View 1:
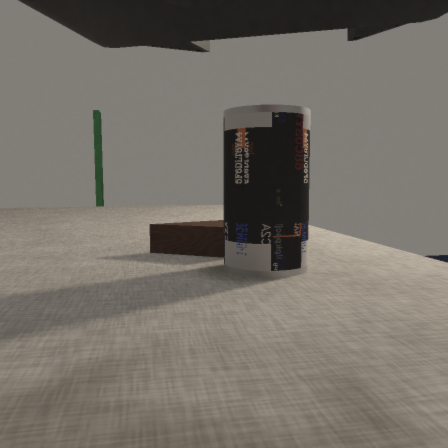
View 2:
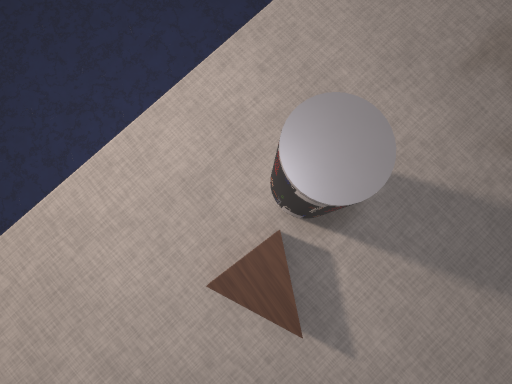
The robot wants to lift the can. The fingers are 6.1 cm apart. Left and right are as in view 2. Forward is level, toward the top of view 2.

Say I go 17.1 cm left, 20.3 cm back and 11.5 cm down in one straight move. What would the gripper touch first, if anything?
The can
